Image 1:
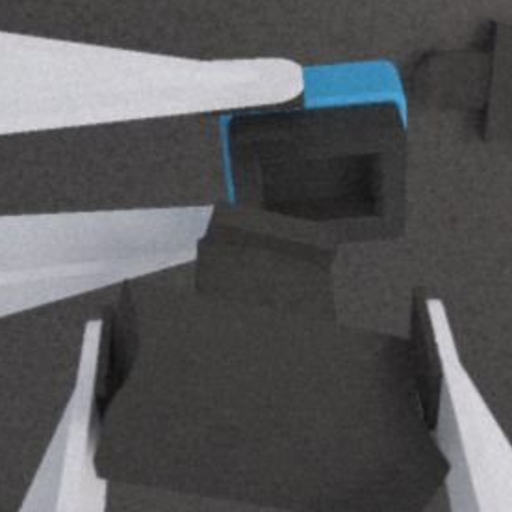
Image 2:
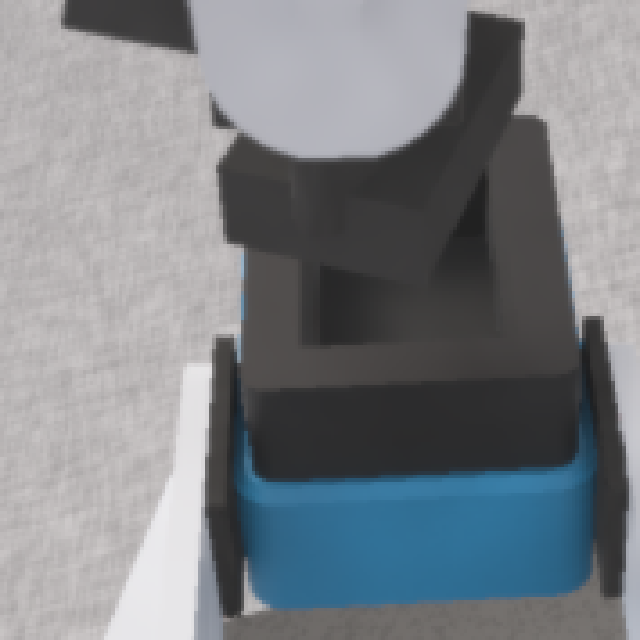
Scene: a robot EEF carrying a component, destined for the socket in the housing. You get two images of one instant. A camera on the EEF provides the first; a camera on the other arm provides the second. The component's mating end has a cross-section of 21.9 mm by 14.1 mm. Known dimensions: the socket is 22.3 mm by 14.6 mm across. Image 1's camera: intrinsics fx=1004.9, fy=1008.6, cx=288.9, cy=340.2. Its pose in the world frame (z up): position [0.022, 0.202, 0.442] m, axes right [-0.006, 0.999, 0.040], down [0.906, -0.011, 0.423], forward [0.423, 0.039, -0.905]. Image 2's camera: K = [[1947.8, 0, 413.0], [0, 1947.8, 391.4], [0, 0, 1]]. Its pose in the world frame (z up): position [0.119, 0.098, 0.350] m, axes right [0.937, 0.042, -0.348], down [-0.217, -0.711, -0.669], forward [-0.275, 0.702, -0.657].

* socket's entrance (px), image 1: (320, 193)
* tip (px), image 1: (264, 225)
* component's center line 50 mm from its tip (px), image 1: (270, 435)
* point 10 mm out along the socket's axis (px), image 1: (325, 224)
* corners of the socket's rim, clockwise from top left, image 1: (259, 166), (378, 155), (378, 218), (265, 228)
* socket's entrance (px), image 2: (403, 241)
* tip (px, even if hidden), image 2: (381, 224)
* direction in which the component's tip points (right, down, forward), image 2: [0.02, 0.70, 0.71]
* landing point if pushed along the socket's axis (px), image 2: (388, 336)
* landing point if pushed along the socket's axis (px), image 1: (261, 191)
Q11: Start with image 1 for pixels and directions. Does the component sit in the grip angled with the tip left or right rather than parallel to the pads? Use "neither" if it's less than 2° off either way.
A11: neither
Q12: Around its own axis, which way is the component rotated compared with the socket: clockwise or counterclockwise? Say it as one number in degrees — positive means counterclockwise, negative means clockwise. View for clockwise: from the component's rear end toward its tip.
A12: -21.5
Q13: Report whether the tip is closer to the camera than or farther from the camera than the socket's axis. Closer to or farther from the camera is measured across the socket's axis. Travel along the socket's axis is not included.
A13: closer
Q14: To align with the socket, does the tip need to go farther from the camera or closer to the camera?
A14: farther
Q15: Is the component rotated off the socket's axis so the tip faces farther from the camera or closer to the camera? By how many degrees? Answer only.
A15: closer, 1.0°
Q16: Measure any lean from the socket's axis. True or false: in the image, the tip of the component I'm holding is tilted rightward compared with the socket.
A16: True
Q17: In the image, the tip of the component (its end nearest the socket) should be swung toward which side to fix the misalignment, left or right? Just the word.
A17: left
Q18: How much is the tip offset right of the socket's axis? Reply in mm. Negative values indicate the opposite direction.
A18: -11
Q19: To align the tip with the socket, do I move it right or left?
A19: right
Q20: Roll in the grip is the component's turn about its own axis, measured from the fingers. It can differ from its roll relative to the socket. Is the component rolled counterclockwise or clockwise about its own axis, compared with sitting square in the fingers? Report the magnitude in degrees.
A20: clockwise, 19.7°
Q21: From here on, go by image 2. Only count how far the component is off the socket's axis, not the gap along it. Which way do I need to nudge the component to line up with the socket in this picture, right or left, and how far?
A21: Right, 2 mm
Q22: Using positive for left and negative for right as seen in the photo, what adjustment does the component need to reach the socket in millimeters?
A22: -2 mm
